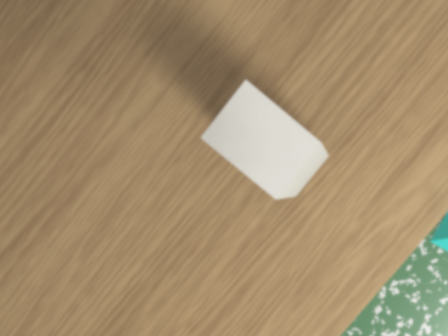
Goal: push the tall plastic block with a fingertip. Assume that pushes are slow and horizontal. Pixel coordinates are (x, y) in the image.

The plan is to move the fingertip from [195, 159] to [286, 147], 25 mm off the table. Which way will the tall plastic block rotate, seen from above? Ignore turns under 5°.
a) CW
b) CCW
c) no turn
a
